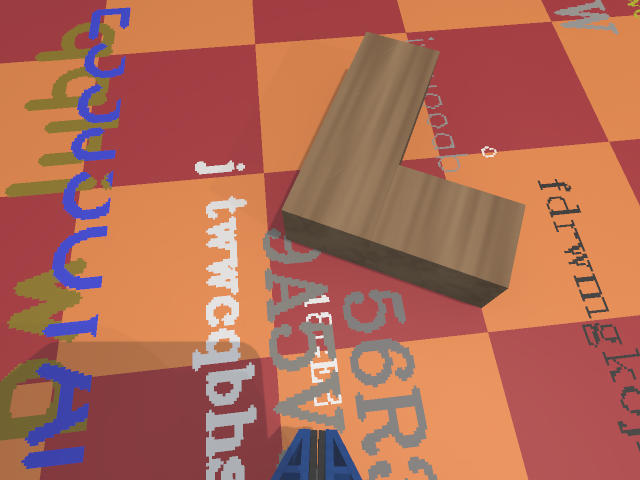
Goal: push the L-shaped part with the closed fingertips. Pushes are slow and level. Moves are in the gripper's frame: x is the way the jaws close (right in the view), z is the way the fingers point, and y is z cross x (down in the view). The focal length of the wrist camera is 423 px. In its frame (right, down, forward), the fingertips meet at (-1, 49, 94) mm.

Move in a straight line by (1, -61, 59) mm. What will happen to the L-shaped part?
It slides, and turns clockwise by about 35° (seen from above).
